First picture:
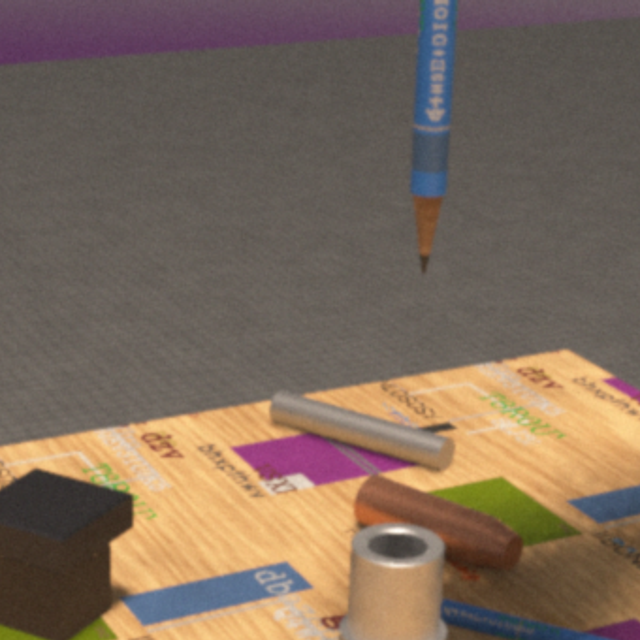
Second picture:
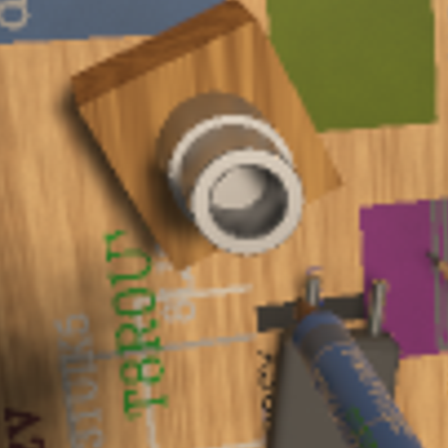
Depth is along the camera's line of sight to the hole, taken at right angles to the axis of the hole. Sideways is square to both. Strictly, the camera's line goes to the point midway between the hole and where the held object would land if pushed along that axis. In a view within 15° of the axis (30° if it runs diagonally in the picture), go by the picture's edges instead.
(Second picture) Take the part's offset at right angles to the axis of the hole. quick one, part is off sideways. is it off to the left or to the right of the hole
to the left

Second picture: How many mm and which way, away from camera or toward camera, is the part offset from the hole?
2 mm toward the camera.

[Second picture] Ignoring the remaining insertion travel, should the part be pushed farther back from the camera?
Yes.

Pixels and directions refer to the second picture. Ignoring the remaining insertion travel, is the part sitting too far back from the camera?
No.
